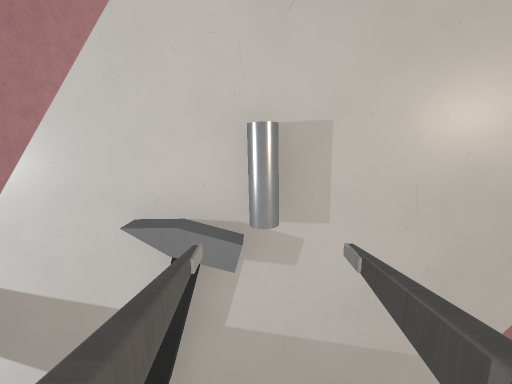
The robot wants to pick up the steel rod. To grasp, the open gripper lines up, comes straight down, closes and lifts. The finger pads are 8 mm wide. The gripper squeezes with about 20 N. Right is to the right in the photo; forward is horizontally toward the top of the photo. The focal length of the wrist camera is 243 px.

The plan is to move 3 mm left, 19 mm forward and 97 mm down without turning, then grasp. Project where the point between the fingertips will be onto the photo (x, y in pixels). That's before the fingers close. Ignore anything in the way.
[262, 187]

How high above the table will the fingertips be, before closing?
8 mm

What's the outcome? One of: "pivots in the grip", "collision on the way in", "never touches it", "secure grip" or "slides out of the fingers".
secure grip

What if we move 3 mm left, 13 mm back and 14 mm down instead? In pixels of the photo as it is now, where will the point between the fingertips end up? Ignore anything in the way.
[266, 259]

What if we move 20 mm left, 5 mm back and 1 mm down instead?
[238, 257]

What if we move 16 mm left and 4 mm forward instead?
[244, 243]

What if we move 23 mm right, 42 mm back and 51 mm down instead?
[295, 272]

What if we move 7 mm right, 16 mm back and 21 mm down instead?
[280, 259]

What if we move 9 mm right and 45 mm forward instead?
[291, 170]

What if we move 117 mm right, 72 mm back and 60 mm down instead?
[401, 297]
